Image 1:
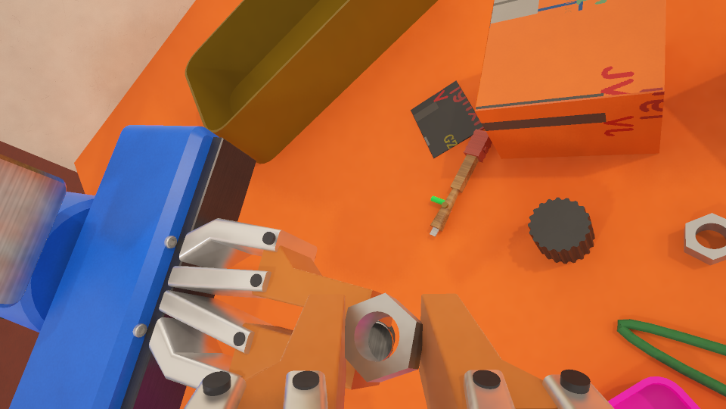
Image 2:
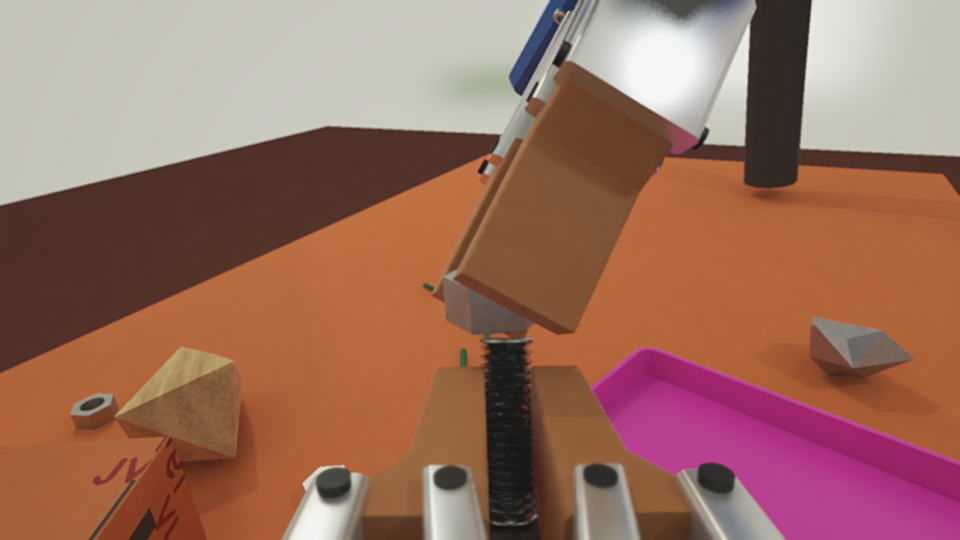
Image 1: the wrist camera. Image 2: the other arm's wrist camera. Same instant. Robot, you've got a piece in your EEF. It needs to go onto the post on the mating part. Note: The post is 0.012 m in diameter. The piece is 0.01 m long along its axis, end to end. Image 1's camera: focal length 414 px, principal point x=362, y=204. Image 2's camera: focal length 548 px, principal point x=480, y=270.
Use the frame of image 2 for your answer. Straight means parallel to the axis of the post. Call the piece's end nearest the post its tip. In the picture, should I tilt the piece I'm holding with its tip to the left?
Yes

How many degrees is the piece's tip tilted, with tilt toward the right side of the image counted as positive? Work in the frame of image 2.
2.2°

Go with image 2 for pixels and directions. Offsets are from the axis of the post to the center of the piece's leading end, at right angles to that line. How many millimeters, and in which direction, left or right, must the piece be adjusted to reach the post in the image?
2.0 mm, right

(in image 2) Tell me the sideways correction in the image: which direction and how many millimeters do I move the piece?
Right, 2.0 mm

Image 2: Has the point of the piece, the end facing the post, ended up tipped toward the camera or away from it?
Away from it

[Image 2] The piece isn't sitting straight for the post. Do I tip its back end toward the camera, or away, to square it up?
Away

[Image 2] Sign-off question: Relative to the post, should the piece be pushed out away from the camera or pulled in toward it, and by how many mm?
In toward the camera, 4.0 mm

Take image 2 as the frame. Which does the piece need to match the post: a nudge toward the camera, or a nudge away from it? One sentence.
It needs a nudge toward the camera.

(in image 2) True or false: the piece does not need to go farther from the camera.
True
